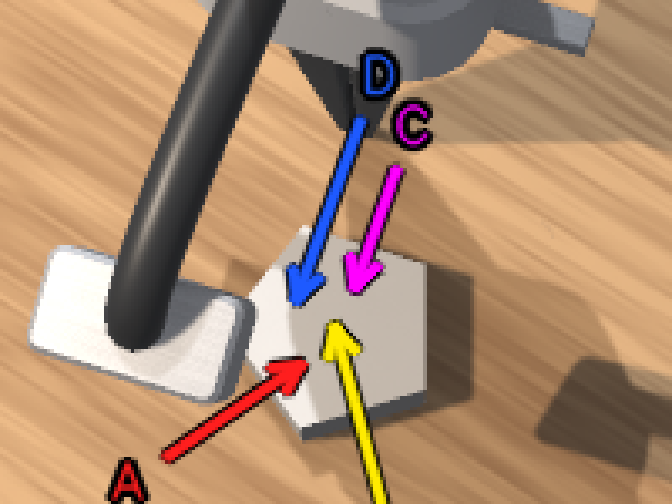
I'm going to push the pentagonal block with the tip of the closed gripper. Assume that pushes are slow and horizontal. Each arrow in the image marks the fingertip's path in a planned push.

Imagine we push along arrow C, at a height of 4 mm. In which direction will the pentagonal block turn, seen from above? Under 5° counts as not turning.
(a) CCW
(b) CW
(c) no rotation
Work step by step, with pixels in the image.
The push goes from [396, 170] to [354, 287].
In the image, it goes mostly down.
The center of mass is at [336, 334]. Projected to the push's height, it's at [337, 338].
The push's line passes through the center of mass.
Pushing down, through the center of mass, slides it with almost no turn.
Answer: c
